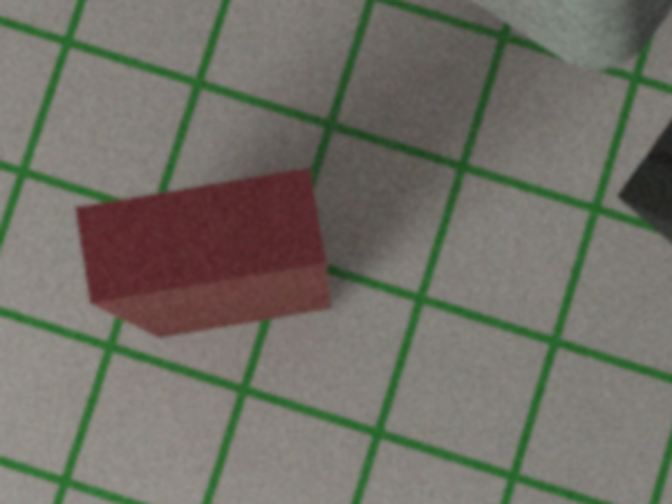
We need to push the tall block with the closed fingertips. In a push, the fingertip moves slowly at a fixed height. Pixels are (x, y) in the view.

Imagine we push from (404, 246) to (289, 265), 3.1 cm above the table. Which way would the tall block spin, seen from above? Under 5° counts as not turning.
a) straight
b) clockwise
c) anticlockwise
a
